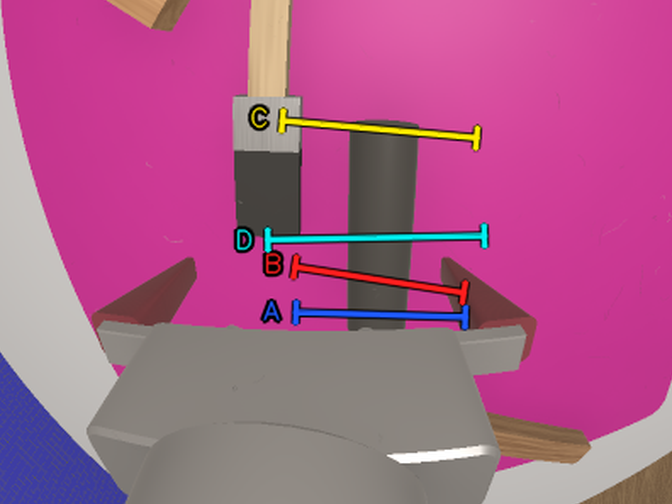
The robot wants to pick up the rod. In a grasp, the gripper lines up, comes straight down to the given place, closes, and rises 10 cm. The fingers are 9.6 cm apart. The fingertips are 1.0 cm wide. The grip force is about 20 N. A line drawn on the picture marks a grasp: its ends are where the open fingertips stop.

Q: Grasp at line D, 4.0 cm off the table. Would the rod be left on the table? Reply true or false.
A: true
